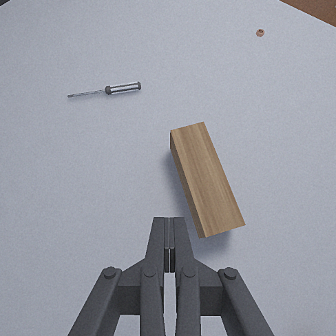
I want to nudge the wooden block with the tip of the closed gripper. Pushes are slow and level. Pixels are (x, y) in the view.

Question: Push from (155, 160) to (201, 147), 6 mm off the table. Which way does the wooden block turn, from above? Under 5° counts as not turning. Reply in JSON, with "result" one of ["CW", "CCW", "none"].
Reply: {"result": "CW"}
